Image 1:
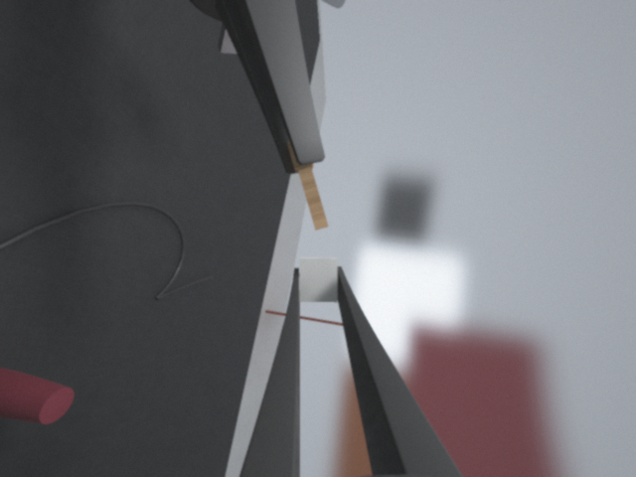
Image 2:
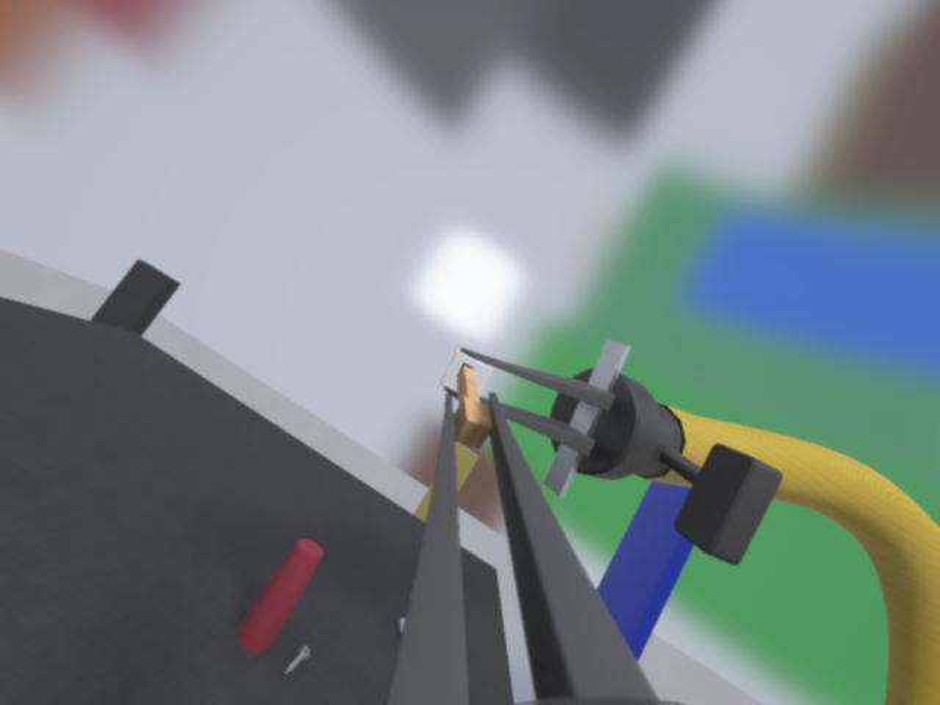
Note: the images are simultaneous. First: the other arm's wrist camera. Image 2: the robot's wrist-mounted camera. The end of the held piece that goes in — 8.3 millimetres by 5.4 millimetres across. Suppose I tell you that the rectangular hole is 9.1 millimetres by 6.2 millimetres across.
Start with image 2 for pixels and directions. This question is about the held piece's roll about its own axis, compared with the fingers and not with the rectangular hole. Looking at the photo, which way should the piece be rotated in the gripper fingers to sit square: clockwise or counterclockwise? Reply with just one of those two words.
counterclockwise

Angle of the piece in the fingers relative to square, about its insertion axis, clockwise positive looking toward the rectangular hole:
+29.1°

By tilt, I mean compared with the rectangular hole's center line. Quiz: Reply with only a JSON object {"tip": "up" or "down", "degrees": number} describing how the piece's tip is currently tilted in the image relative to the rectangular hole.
{"tip": "up", "degrees": 20.4}

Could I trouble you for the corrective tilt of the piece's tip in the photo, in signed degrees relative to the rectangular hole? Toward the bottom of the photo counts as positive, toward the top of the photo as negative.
+20.4°

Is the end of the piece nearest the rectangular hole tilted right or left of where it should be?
left

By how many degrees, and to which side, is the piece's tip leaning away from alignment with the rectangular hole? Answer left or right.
2.8 degrees, left
